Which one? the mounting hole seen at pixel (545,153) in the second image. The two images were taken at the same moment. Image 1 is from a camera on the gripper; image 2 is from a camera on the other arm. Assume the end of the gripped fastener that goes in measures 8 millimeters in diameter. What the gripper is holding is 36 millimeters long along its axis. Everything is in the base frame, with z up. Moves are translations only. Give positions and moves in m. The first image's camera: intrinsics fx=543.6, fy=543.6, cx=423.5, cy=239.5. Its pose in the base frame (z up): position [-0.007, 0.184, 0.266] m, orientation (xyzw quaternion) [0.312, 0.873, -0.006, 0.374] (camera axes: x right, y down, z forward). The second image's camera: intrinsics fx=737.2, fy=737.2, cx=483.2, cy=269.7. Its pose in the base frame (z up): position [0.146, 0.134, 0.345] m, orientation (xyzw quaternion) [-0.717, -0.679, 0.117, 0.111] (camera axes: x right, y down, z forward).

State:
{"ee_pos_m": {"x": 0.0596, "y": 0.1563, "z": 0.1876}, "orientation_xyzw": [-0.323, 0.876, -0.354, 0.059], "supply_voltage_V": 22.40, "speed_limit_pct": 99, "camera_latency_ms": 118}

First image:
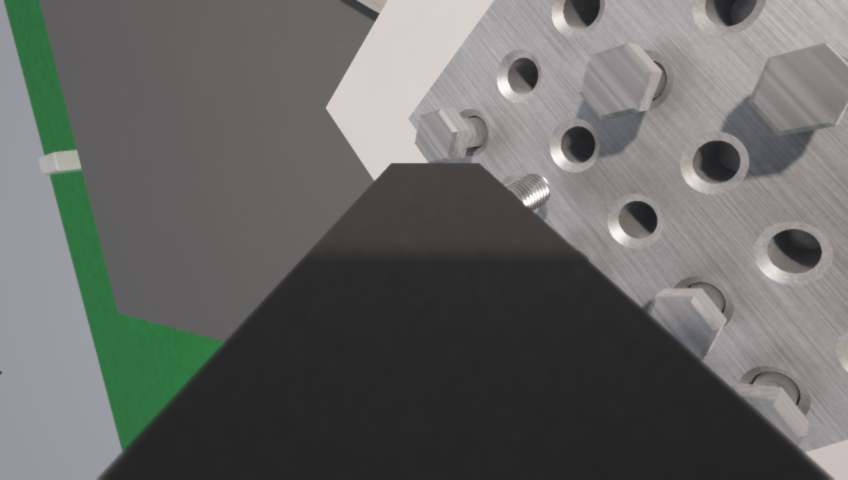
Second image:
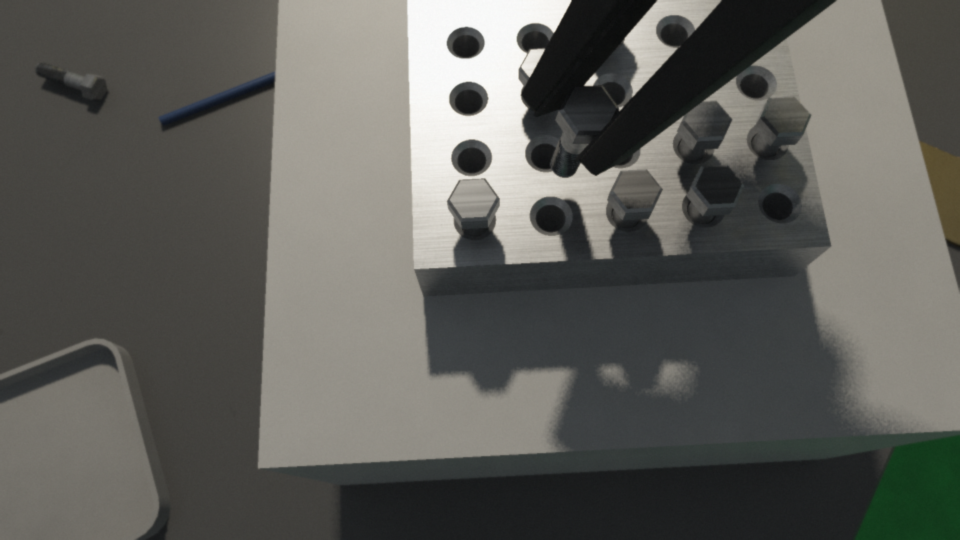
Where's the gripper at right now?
{"x": 0.0596, "y": 0.1563, "z": 0.1876}

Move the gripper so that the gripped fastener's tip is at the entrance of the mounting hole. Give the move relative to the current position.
{"x": -0.0091, "y": -0.0038, "z": -0.0099}
